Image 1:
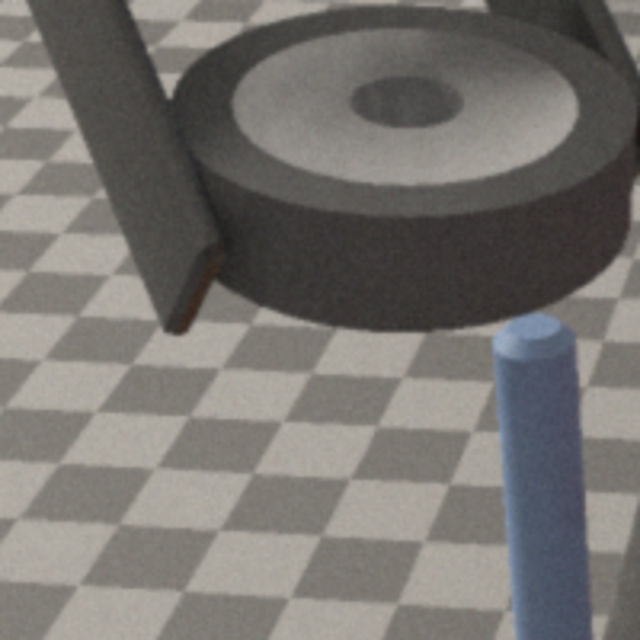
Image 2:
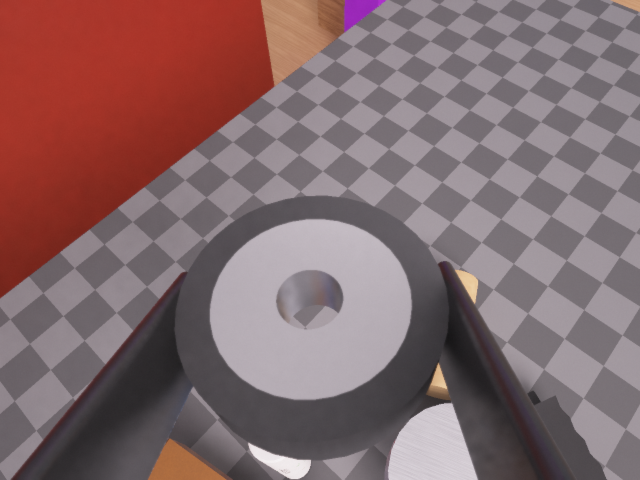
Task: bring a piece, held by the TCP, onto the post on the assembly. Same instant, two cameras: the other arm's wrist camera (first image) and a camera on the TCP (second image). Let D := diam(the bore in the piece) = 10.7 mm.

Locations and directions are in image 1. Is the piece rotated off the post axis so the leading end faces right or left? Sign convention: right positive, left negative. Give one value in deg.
-5
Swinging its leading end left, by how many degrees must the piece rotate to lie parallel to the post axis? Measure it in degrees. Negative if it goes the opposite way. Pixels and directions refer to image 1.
-5
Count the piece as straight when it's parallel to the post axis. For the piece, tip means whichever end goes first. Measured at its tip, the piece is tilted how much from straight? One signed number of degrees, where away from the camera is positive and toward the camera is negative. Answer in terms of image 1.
+4°
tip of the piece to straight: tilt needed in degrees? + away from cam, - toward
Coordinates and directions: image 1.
-4°
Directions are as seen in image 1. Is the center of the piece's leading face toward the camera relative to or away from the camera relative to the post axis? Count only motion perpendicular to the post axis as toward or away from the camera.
toward
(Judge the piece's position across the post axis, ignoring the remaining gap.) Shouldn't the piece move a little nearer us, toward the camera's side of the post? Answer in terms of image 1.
No
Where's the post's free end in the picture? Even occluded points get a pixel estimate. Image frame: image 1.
(533, 326)
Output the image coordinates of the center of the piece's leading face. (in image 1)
(407, 216)
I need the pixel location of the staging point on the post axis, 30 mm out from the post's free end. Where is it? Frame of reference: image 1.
(516, 67)
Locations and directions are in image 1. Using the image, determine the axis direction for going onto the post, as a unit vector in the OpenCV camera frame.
[0.00, 0.89, 0.46]
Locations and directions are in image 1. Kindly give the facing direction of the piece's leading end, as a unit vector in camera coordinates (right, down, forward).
[-0.09, 0.86, 0.51]
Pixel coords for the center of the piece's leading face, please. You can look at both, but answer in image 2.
(316, 331)
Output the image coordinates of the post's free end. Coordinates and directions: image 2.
(239, 402)
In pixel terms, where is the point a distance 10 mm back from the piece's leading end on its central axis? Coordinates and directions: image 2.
(311, 305)
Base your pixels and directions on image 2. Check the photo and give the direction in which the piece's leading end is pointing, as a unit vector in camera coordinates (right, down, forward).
[0.08, 0.58, 0.81]
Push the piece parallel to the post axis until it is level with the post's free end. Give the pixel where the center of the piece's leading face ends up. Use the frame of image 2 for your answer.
(320, 363)
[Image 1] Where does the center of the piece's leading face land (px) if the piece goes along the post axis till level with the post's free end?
(425, 406)
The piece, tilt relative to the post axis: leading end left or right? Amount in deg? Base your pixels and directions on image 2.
right, 2°
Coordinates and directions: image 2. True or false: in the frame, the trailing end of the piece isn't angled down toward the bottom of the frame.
True
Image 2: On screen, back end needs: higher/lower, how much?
Lower, 6°
